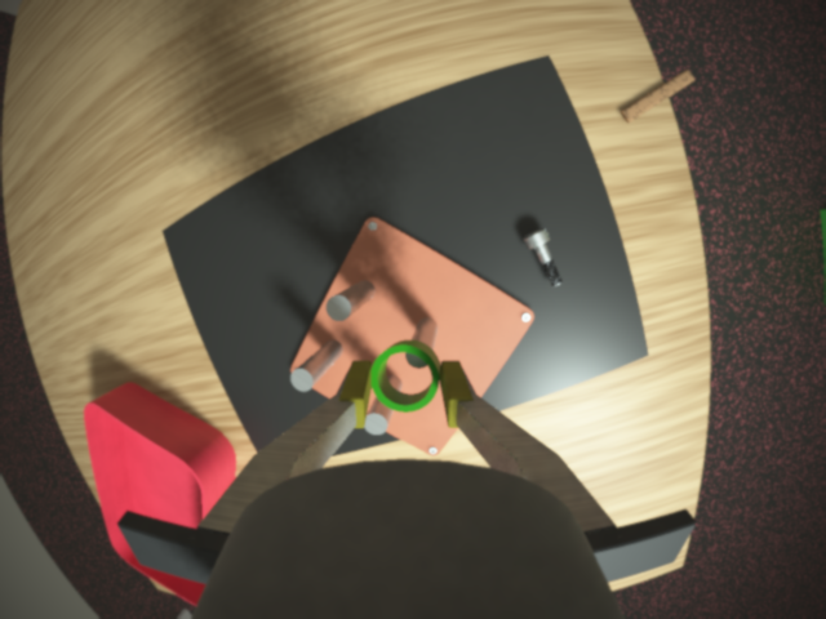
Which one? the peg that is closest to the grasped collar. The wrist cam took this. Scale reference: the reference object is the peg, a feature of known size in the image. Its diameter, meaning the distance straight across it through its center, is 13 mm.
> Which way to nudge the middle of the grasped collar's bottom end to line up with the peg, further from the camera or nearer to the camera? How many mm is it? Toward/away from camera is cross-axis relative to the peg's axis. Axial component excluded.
6.3 mm nearer

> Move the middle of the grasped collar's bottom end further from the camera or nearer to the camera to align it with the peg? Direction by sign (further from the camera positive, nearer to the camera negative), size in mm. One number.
-6.3

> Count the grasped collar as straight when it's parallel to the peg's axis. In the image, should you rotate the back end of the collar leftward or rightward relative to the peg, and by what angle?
Rightward, 3°

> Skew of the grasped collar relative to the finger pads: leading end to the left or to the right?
Right

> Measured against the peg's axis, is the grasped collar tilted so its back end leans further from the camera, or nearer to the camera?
Nearer

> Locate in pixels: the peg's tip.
(418, 356)

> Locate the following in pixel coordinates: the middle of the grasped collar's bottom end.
(410, 370)

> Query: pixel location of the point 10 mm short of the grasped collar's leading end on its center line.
(407, 374)

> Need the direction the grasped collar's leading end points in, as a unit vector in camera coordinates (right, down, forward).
[0.12, -0.04, 0.99]

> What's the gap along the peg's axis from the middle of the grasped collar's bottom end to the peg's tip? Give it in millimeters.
5.6 mm

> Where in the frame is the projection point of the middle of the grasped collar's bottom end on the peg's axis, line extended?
(417, 359)

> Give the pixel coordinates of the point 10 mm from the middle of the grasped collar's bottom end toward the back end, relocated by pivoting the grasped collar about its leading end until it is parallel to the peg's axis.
(407, 378)

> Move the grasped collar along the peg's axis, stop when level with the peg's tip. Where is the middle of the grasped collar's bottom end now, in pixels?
(411, 366)
